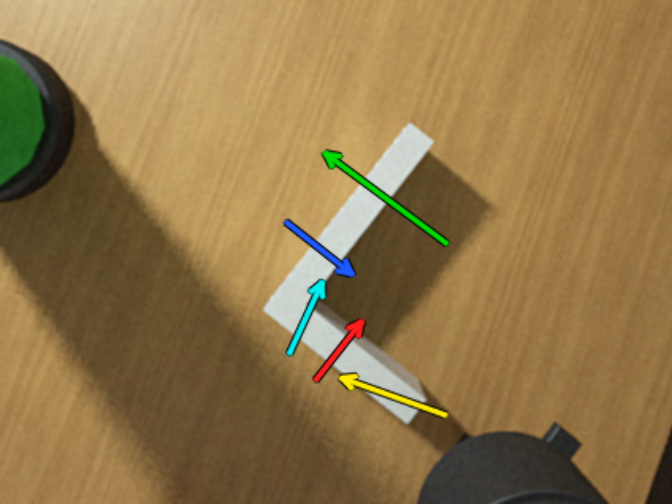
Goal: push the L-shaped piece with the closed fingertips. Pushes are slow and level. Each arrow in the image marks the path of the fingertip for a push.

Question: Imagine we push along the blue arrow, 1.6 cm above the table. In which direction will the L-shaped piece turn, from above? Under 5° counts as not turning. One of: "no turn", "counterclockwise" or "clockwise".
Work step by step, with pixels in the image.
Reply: The push goes from (286, 222) to (351, 273).
In the image, it goes mostly right.
The center of mass is at (351, 275).
The push's line passes through the center of mass.
Pushing right, through the center of mass, slides it with almost no turn.
Answer: no turn
